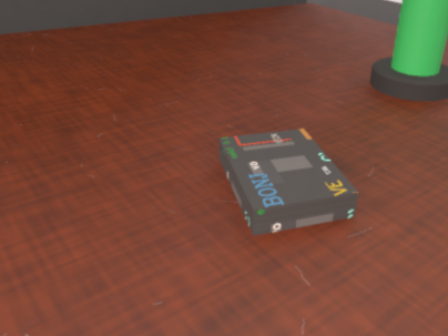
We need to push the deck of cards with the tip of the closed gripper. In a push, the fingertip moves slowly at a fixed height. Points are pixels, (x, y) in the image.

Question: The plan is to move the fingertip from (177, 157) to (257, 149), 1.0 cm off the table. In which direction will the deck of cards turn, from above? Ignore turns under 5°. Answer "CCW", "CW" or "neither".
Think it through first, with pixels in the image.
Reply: In the image, it goes mostly right.
The center of mass is at (282, 174).
The push's line passes above the center of mass.
Pushing right, above the center of mass, turns it clockwise.
Answer: CW
